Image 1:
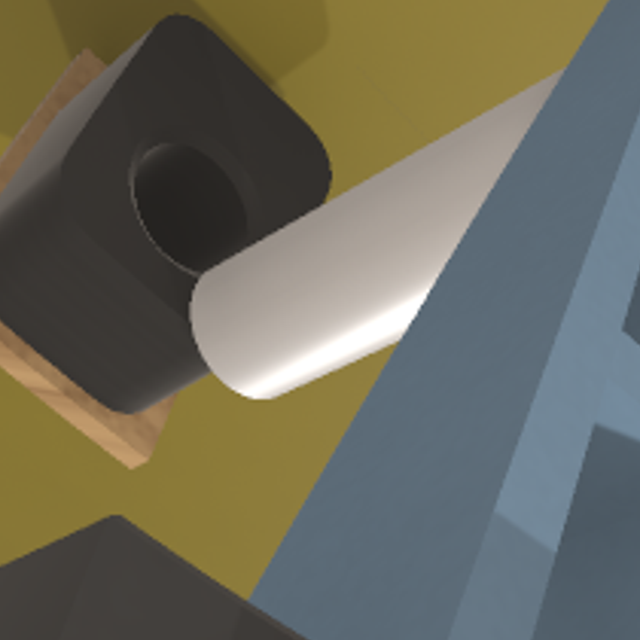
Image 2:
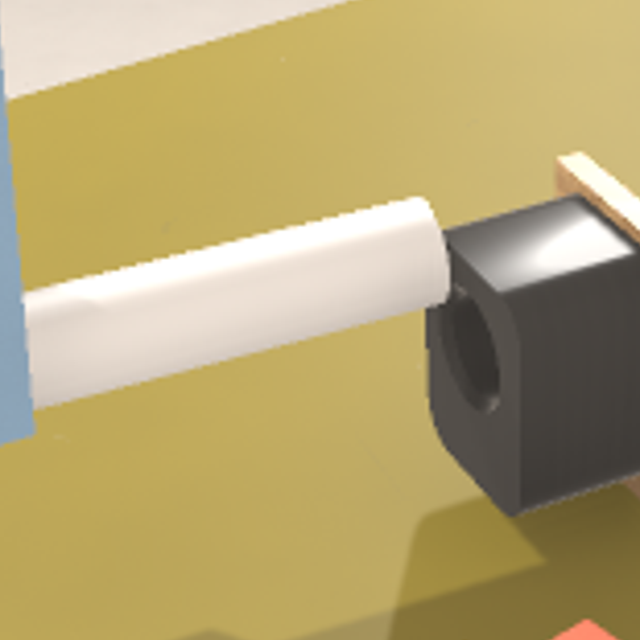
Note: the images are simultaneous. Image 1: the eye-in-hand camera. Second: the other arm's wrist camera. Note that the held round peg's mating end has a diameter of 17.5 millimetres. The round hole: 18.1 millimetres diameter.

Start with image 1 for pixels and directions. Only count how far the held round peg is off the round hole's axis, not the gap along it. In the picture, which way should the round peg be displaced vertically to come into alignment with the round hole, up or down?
Up
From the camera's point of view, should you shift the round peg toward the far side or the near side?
The far side
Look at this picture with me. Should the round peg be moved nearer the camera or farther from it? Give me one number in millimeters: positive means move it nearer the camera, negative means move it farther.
-6 mm
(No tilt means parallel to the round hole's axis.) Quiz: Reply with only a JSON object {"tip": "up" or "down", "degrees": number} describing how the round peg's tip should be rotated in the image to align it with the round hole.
{"tip": "down", "degrees": 2}
